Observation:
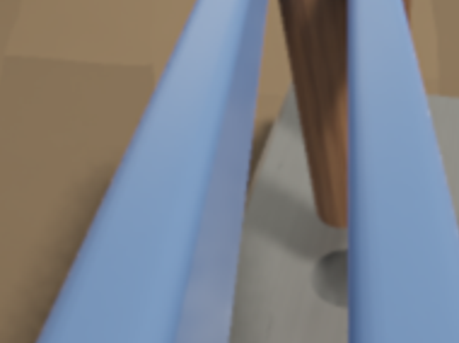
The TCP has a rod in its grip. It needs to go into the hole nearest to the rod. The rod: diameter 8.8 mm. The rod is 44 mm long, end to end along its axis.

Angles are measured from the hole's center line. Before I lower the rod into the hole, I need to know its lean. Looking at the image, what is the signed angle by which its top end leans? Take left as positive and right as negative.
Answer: 8°
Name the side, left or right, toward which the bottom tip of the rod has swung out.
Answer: right
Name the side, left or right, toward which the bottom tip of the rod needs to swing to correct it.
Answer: left
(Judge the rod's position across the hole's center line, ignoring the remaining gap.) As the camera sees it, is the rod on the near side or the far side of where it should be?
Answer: the far side
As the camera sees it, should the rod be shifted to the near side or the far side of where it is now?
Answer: the near side
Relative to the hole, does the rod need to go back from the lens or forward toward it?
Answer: Forward toward the lens, 2.9 mm.
